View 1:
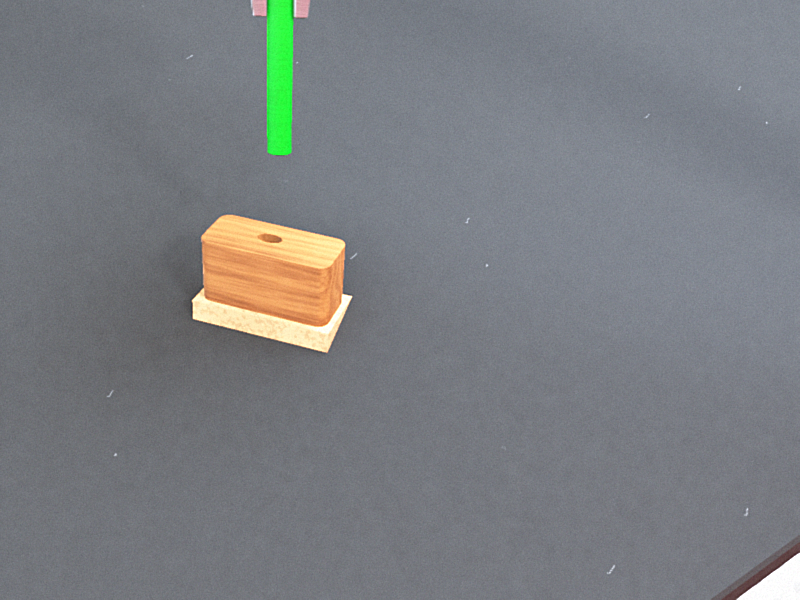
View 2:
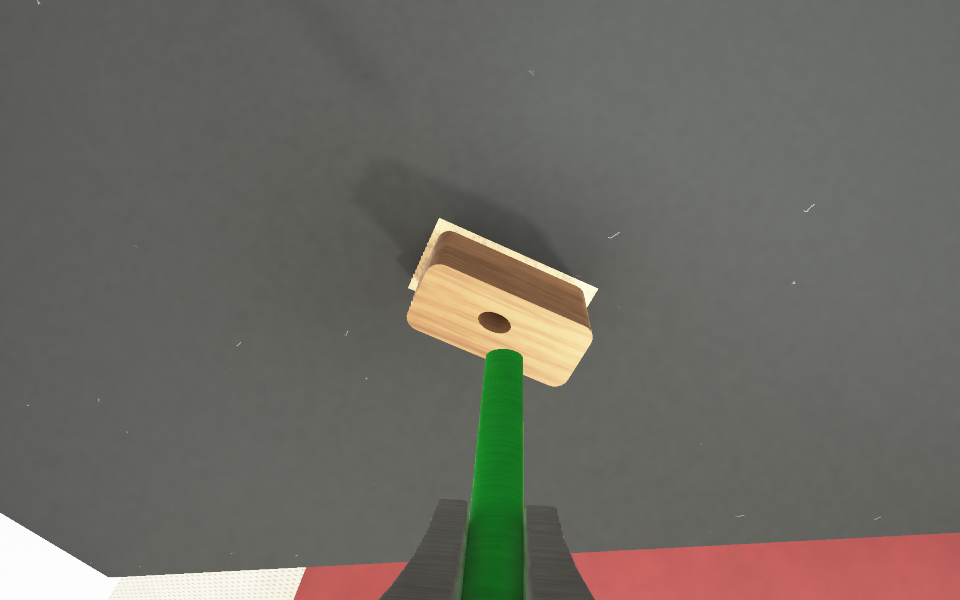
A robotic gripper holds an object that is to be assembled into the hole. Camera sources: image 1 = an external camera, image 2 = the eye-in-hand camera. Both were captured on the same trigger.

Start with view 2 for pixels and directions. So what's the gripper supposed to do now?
Roll the object 22.8° clockwise, as seen from its rear end. Shift the object 4.0 mm to the left and 10.7 mm away from the viewer. Then slide it straight in.
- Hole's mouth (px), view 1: [269, 238]
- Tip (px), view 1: [279, 153]
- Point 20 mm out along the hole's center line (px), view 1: [269, 201]
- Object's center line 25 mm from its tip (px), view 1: [279, 102]
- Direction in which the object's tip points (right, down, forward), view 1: [-0.08, 0.82, 0.56]
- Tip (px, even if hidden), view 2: [504, 356]
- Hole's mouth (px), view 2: [494, 322]
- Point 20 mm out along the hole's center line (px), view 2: [492, 351]
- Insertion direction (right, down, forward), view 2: [0.07, -0.44, 0.89]
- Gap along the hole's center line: 40.2 mm
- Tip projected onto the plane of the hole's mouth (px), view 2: [507, 297]
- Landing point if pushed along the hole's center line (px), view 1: [278, 227]
